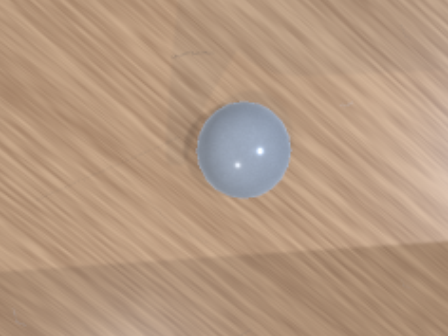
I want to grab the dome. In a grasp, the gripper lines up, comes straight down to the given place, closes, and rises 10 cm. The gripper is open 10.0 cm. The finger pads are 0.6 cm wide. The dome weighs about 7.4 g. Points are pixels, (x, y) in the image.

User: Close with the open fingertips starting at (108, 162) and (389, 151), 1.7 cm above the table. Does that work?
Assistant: No
